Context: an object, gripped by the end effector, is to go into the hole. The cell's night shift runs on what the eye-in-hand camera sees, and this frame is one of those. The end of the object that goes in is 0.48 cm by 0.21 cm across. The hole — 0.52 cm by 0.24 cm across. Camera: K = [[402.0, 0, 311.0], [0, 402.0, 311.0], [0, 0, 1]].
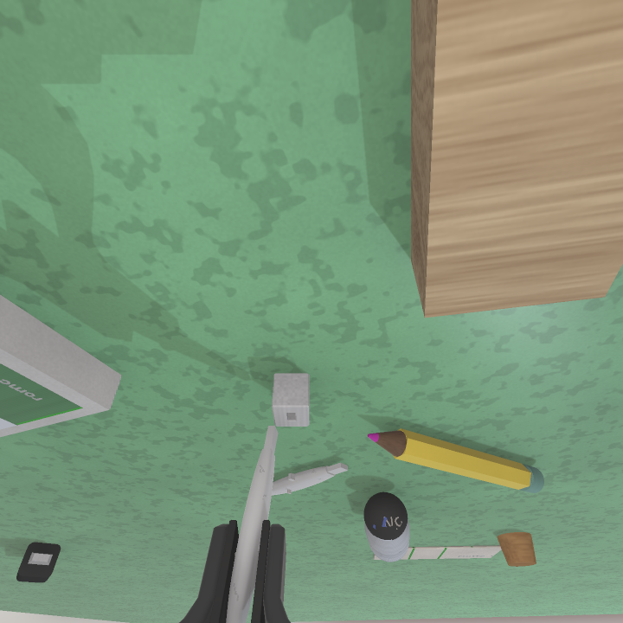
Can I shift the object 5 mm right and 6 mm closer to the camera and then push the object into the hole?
No. Swing the object's back end 7 degrees right, pivoting on its tip. Roll it 8 degrees clockwise, as seen from its back end. Then make that move, and guide it straight in.

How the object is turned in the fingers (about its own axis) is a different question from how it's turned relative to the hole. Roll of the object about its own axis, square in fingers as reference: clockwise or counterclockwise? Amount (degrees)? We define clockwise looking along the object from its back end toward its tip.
Can't tell exactly from this view: somewhere between 17 degrees clockwise and 13 degrees counterclockwise. I'd look again from closer, or from another side.

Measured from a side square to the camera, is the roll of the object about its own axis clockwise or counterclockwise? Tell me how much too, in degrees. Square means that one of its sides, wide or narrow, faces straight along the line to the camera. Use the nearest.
Unclear from this view: probably between 12 degrees counterclockwise and 42 degrees counterclockwise. A closer look or another angle would help.

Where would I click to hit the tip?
(273, 429)

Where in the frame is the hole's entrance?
(291, 417)

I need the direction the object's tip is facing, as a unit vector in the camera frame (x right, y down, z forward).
[0.12, -0.75, 0.65]

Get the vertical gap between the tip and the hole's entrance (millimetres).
1 mm

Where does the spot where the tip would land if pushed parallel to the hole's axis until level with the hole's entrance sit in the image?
(273, 425)
